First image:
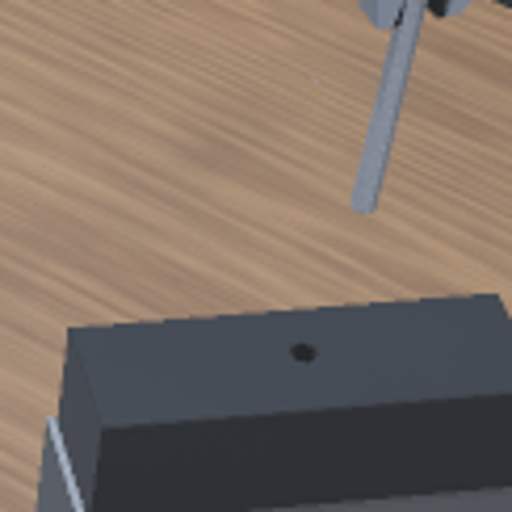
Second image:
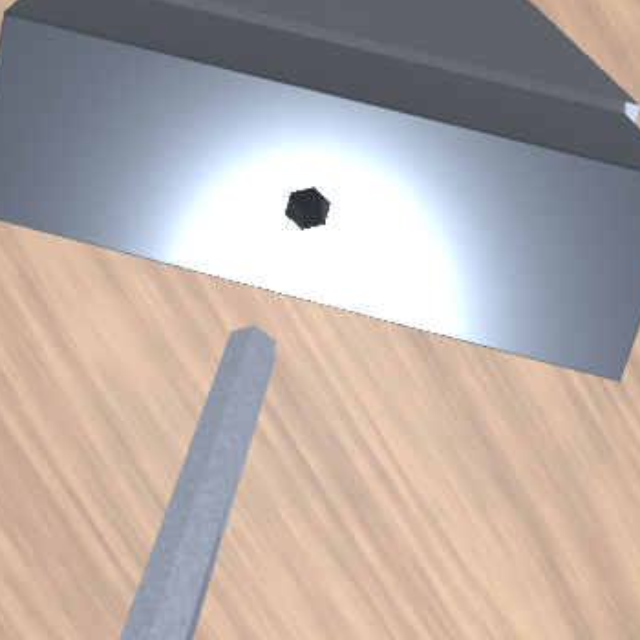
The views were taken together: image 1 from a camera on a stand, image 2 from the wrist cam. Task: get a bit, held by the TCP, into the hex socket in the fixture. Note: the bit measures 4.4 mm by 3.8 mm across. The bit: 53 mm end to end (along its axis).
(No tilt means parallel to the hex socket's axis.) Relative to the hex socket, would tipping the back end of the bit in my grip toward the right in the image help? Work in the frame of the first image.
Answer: No
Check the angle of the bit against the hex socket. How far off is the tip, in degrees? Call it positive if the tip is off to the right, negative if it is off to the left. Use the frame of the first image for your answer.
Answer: -3°
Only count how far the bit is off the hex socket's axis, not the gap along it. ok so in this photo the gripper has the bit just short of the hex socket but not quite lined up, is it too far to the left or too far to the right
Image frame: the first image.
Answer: too far to the right
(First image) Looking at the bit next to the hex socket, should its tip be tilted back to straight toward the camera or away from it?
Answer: Its tip should be tilted back away from the camera.
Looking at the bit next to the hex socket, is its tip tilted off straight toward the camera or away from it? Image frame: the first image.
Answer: Its tip is tilted off toward the camera.
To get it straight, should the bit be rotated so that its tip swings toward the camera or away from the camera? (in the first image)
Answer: Away from the camera
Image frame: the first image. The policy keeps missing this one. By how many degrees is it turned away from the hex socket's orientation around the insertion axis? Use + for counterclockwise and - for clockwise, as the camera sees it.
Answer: 11°
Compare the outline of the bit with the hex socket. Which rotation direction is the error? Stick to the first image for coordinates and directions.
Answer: Counterclockwise
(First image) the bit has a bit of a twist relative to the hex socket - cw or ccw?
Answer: ccw
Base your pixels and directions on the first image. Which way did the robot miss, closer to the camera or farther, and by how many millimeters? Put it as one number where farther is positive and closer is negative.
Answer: +1.8 mm
